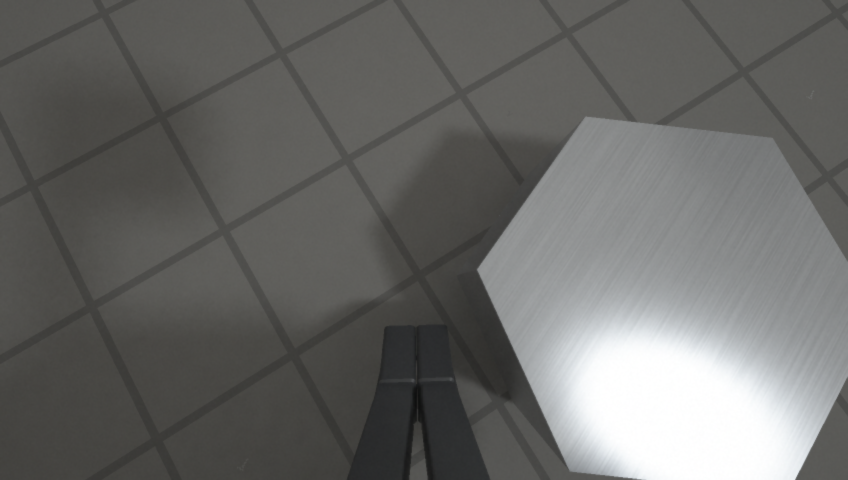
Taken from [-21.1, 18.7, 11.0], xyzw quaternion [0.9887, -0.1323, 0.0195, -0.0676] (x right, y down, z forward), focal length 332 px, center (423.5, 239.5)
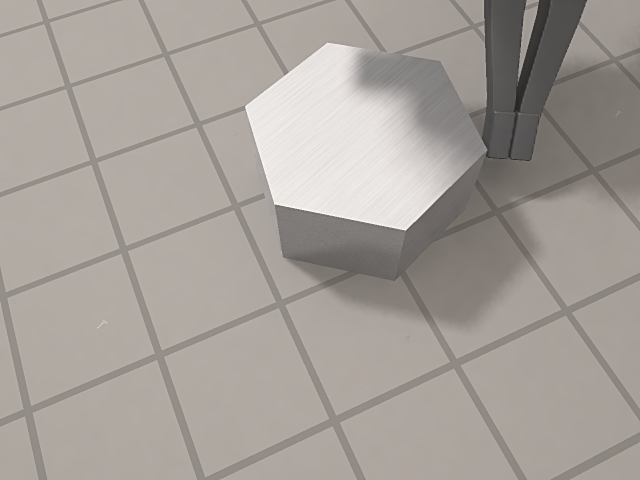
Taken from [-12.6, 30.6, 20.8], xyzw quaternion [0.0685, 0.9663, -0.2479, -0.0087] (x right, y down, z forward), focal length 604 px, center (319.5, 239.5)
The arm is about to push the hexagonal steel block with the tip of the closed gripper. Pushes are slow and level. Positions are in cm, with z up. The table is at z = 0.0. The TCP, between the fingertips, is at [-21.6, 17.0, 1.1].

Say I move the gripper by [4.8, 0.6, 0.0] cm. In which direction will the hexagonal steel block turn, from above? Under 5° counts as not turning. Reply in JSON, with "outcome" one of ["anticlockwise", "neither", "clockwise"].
{"outcome": "clockwise"}

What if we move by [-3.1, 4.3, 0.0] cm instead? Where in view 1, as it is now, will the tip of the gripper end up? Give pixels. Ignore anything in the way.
[279, 232]
